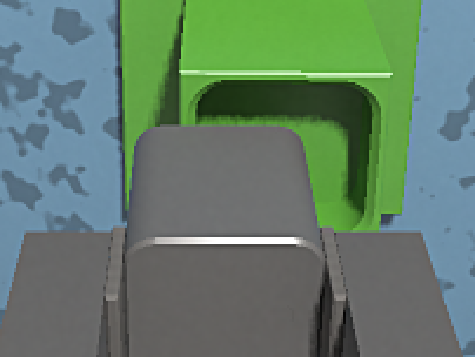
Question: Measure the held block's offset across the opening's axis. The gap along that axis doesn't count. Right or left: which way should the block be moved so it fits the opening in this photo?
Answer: right
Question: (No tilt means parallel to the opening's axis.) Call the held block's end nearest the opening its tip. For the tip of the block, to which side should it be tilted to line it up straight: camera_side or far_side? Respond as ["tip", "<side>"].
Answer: ["tip", "far_side"]
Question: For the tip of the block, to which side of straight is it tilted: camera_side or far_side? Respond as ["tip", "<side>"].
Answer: ["tip", "camera_side"]
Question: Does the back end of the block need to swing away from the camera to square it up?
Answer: No
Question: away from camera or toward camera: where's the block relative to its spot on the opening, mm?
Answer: away from camera, 3.2 mm
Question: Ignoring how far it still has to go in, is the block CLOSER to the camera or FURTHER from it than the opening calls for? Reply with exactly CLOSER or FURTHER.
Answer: FURTHER
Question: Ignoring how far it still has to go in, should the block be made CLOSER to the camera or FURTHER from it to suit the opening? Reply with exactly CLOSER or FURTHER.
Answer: CLOSER
